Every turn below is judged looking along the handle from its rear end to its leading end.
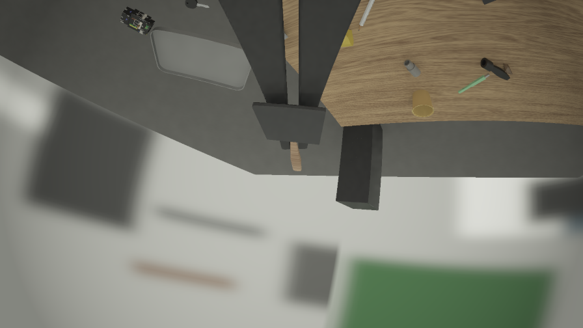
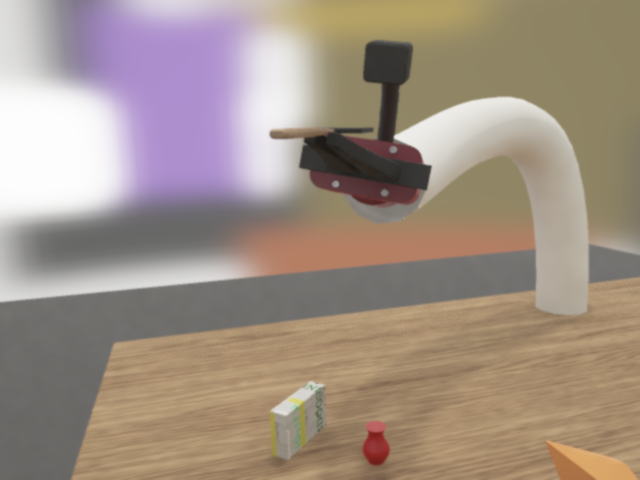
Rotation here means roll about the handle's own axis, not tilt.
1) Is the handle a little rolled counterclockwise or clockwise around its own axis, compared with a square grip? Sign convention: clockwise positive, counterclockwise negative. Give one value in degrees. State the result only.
8.4
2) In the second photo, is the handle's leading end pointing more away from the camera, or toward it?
toward
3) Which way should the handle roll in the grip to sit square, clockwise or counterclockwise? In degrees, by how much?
counterclockwise, 8.4 degrees
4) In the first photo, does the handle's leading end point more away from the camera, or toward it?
away
